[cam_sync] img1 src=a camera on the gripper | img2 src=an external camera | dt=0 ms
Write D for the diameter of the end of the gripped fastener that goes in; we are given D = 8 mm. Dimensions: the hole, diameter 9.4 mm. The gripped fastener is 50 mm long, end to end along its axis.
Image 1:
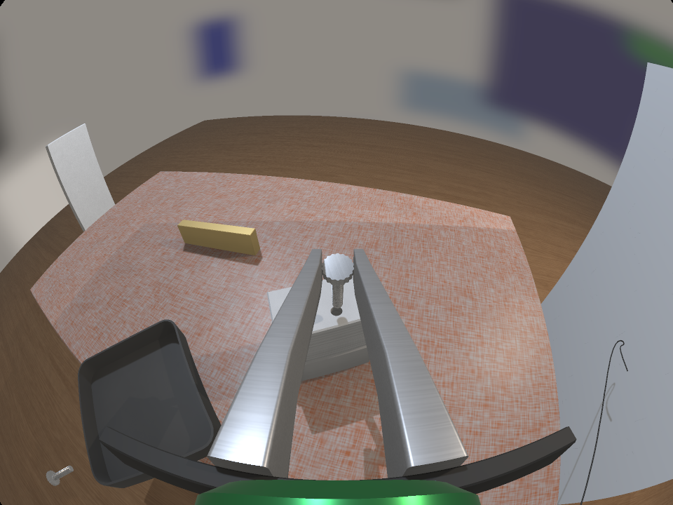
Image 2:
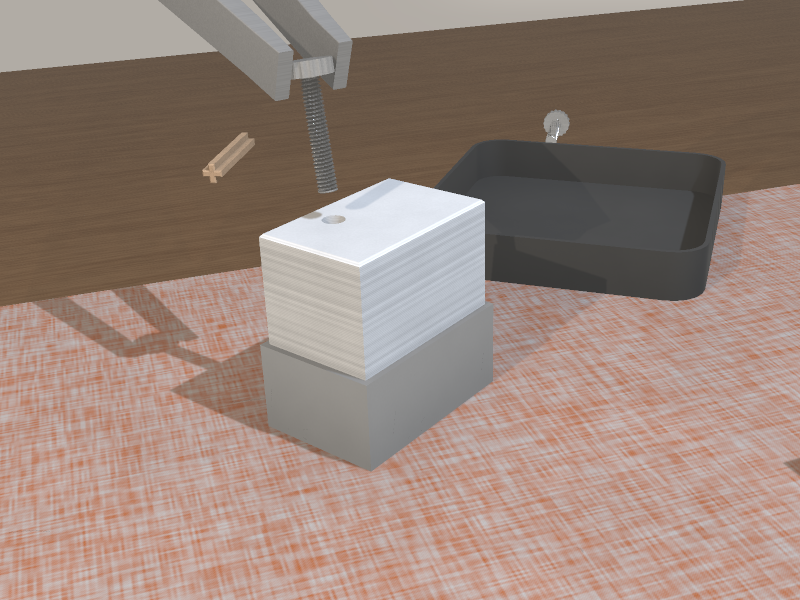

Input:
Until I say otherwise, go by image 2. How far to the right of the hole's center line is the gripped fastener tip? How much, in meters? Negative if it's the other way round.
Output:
-0.001
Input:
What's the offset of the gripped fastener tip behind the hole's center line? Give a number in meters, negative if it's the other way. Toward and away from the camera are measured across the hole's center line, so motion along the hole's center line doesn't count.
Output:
0.001
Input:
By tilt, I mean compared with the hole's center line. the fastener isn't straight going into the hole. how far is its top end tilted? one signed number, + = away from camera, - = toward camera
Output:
+9.4°
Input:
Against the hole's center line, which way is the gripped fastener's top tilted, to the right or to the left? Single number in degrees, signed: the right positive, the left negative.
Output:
-5.5
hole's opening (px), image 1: (336, 311)
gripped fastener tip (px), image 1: (337, 303)
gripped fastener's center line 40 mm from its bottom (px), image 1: (337, 275)
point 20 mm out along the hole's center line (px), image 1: (336, 295)
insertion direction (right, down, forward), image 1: [0.00, 0.74, 0.67]
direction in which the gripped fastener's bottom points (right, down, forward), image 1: [0.00, 0.60, 0.80]
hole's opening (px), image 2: (333, 219)
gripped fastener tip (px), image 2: (328, 191)
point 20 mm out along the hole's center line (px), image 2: (330, 170)
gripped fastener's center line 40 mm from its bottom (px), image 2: (310, 86)
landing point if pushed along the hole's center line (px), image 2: (330, 219)
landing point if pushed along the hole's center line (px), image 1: (337, 312)
